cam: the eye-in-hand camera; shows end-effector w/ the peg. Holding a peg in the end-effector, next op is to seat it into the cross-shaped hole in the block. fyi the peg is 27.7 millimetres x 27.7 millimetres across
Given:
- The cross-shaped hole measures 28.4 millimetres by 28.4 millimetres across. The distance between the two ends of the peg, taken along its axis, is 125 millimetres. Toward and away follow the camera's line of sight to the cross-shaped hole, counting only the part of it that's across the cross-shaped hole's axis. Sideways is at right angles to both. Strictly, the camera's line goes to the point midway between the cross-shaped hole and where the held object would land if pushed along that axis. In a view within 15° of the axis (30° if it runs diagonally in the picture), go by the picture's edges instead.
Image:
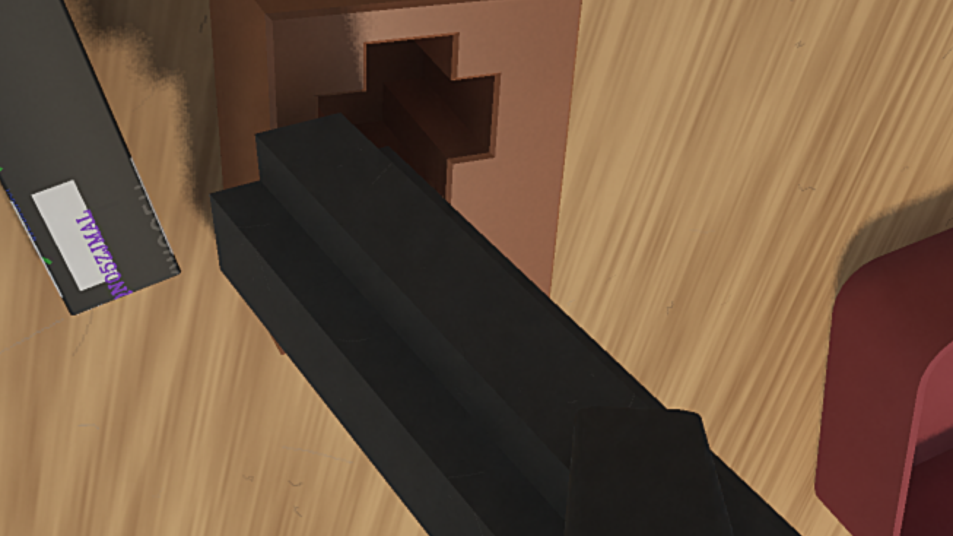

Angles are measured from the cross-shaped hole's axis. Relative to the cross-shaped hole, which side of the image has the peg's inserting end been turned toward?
Left
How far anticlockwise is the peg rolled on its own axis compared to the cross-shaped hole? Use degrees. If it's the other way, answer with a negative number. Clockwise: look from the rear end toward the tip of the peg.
3
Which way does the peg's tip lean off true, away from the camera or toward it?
Toward
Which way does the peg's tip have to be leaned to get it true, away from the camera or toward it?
Away
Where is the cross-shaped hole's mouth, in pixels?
[410, 128]
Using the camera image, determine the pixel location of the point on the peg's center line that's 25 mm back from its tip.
[384, 293]
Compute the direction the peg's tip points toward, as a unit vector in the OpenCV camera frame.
[-0.58, -0.55, 0.60]
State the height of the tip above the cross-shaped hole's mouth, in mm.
6
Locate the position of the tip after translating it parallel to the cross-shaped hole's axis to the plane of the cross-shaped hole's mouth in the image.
[289, 183]
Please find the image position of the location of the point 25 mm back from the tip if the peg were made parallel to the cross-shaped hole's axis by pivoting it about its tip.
[363, 297]
